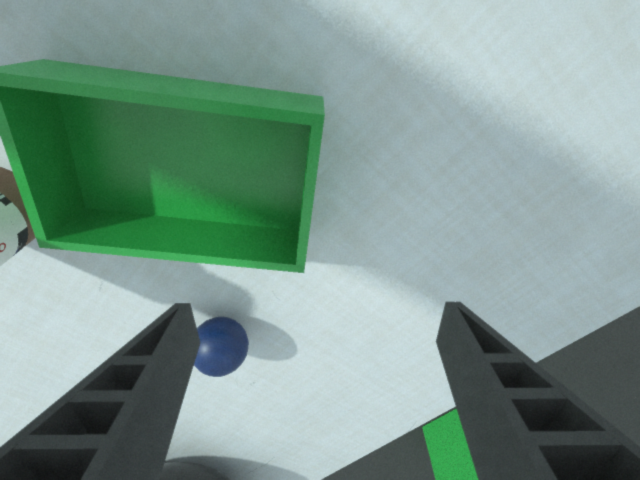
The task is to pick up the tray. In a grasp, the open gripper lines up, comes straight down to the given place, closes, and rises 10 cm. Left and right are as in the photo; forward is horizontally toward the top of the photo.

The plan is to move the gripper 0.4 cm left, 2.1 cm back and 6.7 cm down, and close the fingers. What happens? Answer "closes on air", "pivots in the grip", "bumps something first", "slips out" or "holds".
bumps something first
